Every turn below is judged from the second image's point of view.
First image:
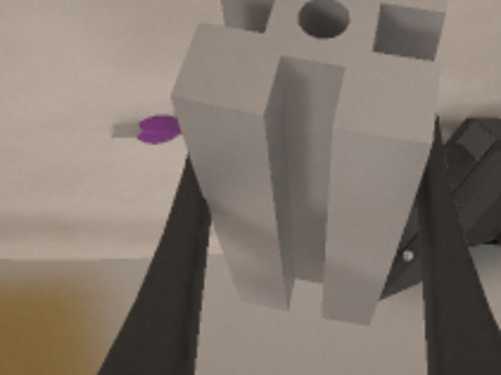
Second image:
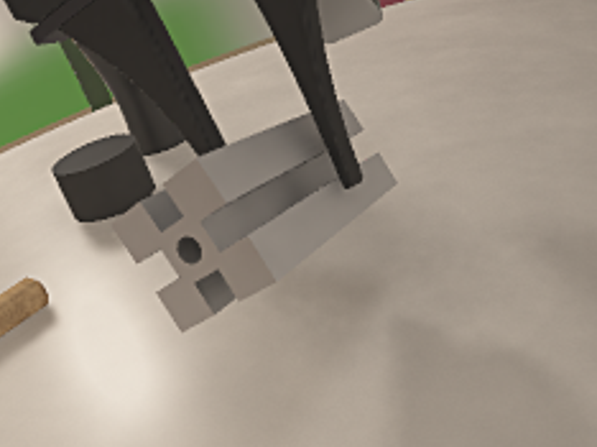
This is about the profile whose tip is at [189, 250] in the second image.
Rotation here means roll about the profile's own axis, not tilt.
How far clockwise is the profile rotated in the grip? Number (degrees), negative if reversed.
-10

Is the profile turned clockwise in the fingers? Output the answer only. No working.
no
